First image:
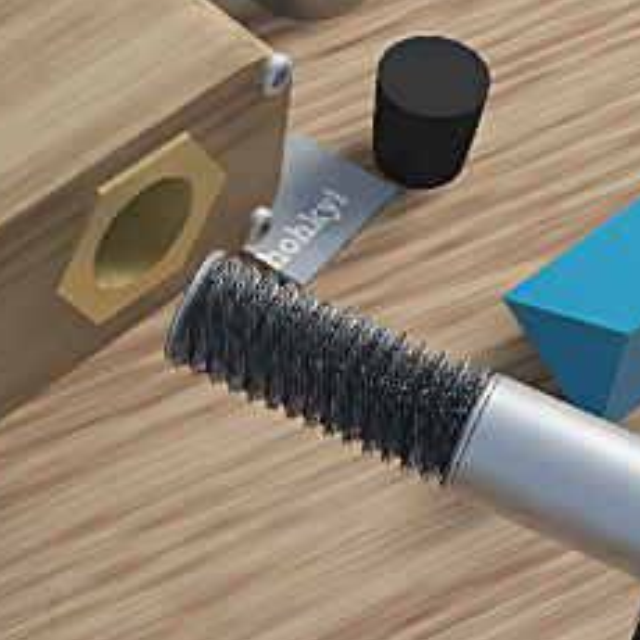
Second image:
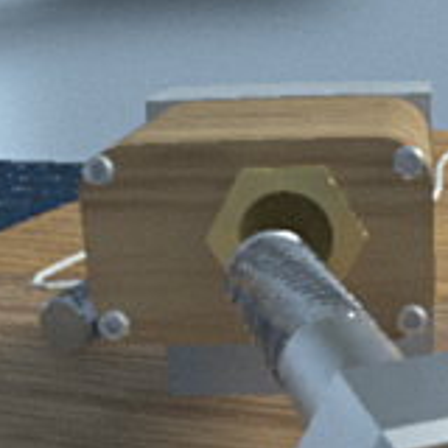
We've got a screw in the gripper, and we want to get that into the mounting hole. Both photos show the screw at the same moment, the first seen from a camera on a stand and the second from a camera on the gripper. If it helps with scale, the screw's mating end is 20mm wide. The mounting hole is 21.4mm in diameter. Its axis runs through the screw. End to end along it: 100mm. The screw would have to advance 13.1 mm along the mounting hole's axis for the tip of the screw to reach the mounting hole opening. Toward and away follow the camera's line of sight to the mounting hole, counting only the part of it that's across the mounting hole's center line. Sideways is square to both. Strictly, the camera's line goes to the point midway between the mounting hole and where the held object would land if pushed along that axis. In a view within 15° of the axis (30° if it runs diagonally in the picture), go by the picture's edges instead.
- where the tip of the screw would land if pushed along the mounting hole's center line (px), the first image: x=133, y=256
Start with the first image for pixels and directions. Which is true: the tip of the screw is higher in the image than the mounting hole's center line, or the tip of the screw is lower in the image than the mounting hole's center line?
lower
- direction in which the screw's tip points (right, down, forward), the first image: [-0.89, -0.40, 0.22]
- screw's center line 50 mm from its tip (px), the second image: x=340, y=372
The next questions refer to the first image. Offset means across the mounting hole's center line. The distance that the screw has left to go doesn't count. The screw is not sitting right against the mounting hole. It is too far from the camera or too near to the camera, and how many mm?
Too far from the camera, by 2.5 mm.
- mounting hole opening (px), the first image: x=143, y=232
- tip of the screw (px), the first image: x=190, y=305
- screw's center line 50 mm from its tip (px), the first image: x=489, y=440
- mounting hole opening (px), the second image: x=285, y=238
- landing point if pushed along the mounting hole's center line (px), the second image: x=277, y=256
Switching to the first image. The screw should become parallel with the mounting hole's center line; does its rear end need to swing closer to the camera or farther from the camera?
closer
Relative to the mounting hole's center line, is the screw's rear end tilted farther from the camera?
yes
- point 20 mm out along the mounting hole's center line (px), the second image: x=274, y=264
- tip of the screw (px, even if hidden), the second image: x=270, y=274
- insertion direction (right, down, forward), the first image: [-0.68, -0.58, 0.45]
